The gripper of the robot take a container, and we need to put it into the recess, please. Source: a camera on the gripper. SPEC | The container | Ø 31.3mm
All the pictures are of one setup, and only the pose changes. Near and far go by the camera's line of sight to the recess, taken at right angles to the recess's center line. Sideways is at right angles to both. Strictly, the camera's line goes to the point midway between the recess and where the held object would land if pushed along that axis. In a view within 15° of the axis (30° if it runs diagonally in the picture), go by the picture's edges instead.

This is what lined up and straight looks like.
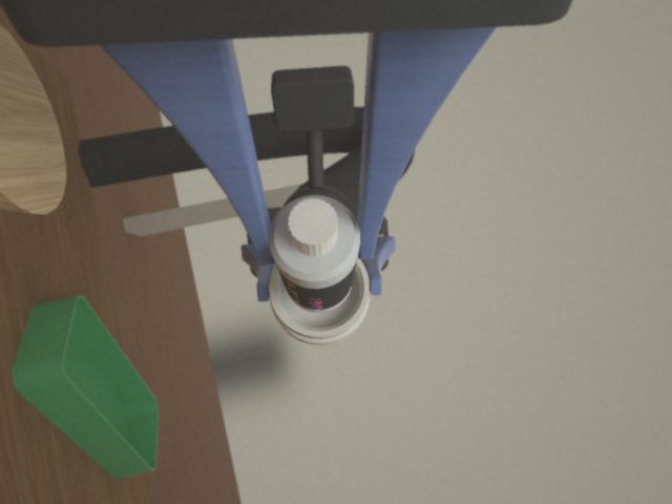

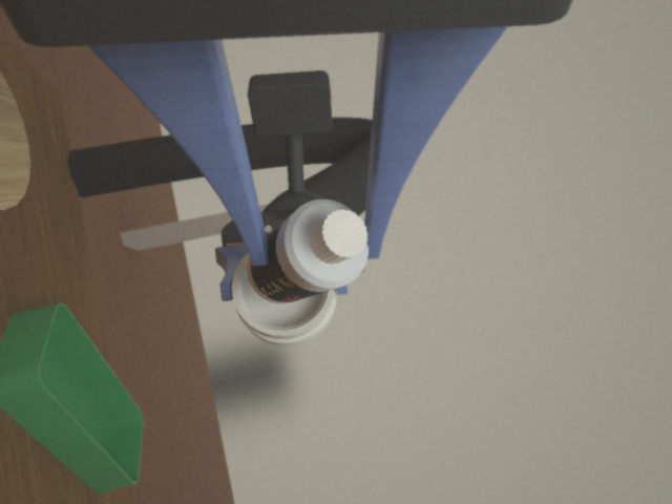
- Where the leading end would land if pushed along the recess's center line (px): (282, 277)

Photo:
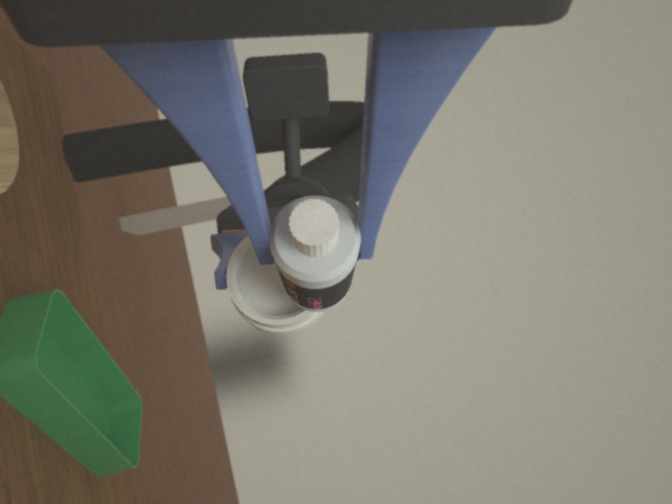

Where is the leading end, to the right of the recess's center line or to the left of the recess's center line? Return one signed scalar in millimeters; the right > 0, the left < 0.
17.1
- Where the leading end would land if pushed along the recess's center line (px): (317, 281)

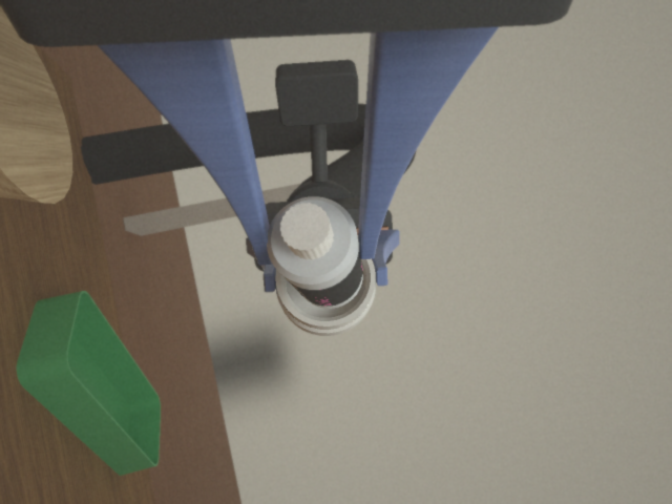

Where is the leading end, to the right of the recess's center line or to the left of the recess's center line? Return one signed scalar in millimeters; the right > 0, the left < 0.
2.0
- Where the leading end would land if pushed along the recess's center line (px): (329, 281)

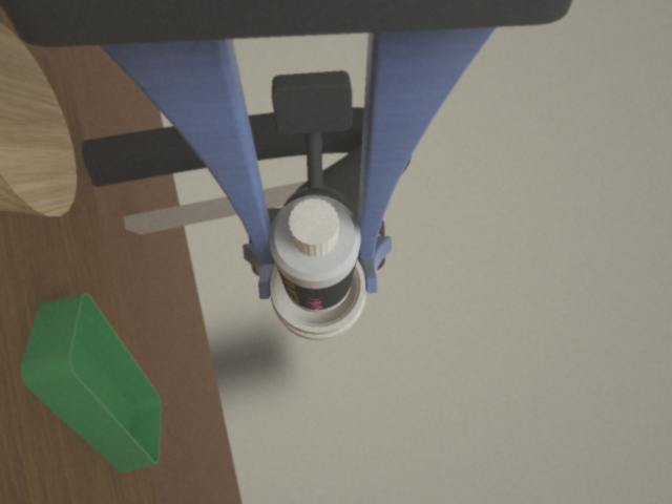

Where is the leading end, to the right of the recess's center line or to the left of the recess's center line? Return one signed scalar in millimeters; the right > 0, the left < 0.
0.6
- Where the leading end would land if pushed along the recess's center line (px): (318, 291)

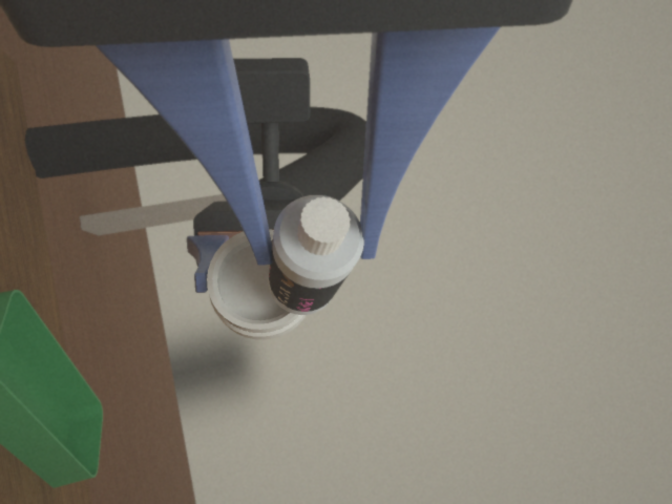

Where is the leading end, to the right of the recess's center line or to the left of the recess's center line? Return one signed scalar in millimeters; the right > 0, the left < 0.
19.0
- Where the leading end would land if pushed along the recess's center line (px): (302, 284)

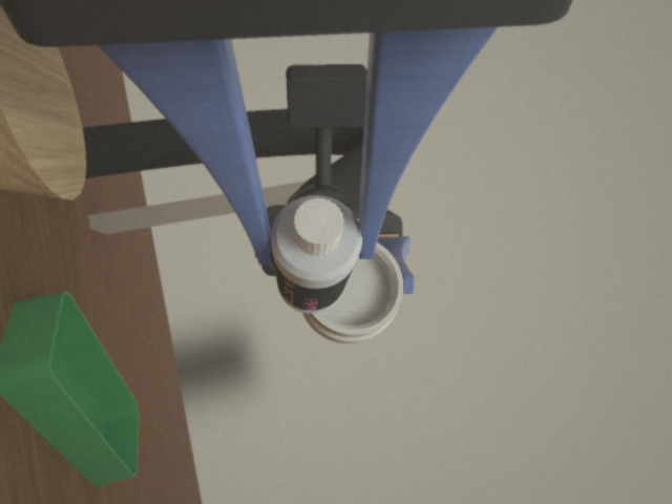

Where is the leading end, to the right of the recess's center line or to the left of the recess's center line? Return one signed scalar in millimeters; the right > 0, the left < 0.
-19.4
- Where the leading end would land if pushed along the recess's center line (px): (310, 283)

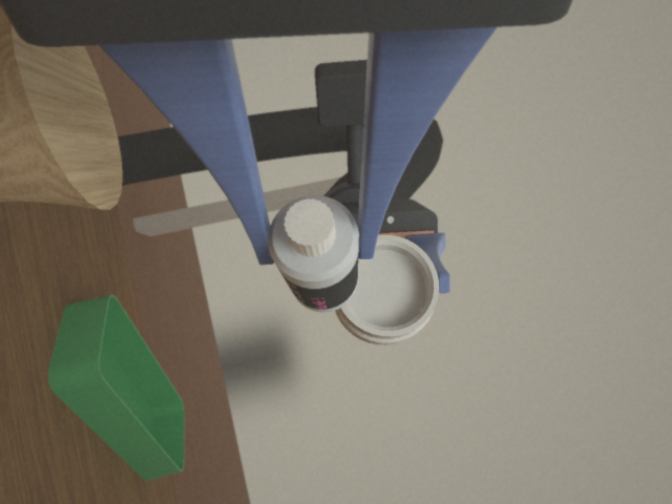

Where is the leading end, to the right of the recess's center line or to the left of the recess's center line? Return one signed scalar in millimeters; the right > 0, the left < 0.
-29.5
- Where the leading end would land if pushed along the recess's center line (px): (324, 281)
